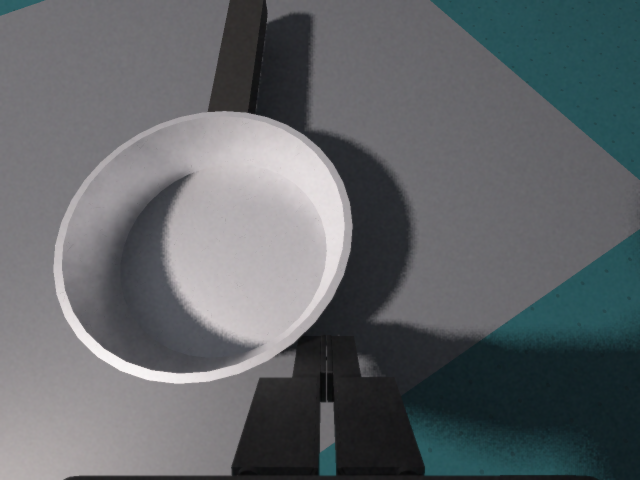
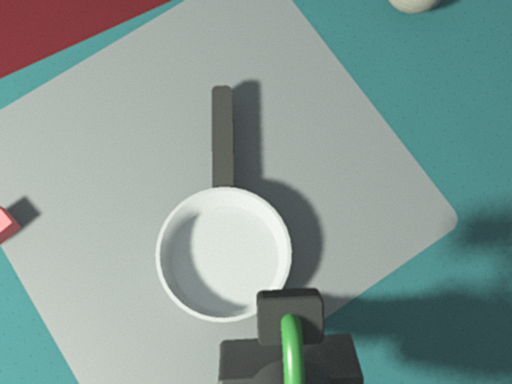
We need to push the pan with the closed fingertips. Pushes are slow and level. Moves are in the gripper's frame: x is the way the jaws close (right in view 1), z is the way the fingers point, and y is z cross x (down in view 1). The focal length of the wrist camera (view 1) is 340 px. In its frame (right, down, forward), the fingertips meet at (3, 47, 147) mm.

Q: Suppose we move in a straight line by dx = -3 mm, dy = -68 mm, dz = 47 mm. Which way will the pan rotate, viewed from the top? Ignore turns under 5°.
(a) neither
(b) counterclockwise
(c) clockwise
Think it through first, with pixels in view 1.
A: The push goes from (326, 348) to (318, 185).
In view 1, it goes mostly up.
The center of mass is at (222, 226). Projected to the push's height, it's at (219, 221).
The push's line passes right of the center of mass.
Pushing up, right of the center of mass, turns it counterclockwise.
Answer: b

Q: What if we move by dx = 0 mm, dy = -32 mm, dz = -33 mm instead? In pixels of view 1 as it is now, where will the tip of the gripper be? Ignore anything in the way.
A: (325, 309)
